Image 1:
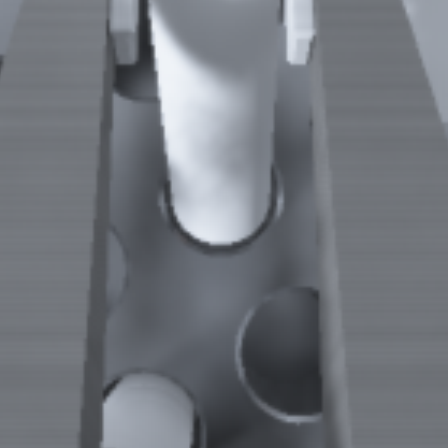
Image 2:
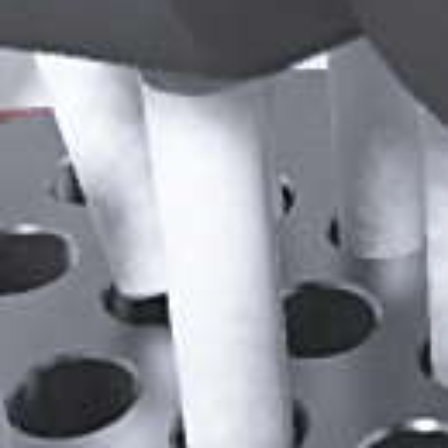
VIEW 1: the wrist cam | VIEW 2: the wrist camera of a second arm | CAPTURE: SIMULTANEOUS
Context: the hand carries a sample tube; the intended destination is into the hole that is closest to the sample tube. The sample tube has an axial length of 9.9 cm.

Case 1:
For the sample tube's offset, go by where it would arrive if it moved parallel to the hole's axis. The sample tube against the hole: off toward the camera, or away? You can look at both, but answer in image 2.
toward the camera

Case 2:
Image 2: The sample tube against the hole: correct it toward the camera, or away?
away

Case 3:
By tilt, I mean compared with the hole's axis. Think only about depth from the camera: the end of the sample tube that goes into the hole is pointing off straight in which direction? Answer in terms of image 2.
Toward the camera

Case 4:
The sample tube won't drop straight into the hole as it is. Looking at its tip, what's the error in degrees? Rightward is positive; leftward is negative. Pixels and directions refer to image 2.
+11.2°
